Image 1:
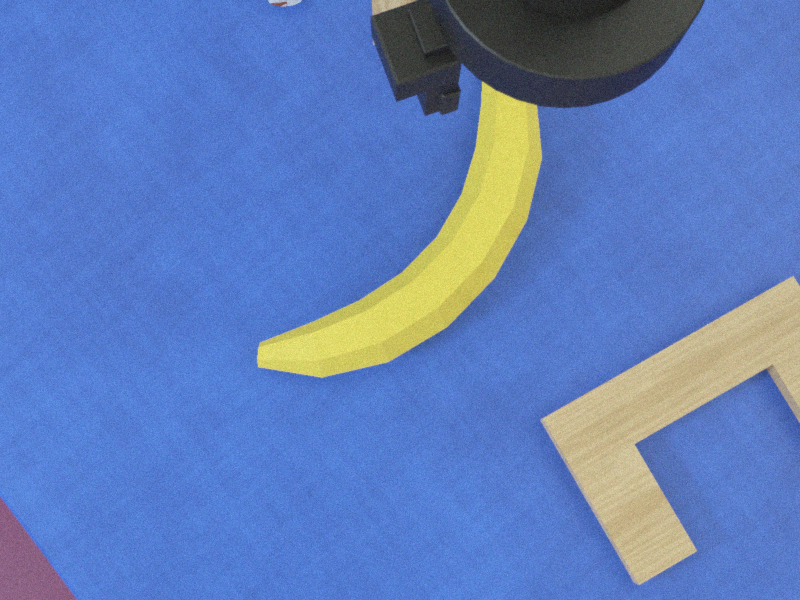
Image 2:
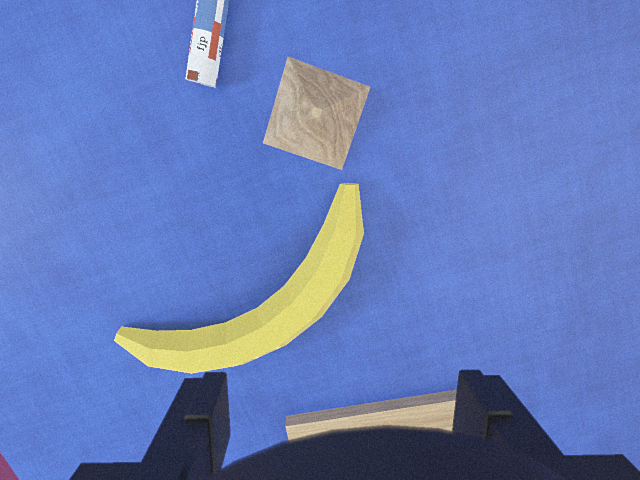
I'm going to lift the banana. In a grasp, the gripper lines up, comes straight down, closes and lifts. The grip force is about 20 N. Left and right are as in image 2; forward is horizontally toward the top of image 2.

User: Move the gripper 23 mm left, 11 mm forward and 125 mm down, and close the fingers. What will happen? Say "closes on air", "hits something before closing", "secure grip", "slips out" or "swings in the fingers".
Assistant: hits something before closing

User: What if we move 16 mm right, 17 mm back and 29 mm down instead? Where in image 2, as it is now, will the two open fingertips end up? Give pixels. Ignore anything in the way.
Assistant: [289, 389] and [462, 387]

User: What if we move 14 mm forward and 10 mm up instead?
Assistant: [217, 384] and [473, 381]
